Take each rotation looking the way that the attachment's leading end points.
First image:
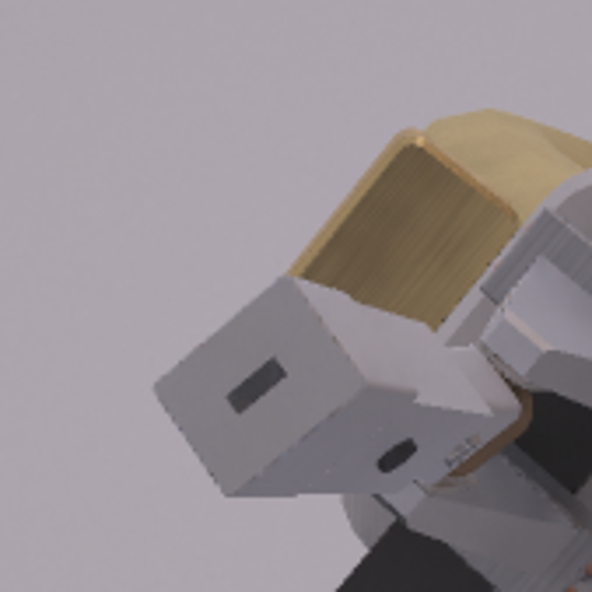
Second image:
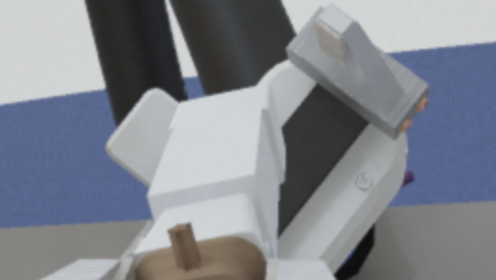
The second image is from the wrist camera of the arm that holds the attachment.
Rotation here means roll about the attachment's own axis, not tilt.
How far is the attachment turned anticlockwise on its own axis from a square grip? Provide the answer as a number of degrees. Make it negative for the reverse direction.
12
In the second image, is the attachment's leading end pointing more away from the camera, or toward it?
away
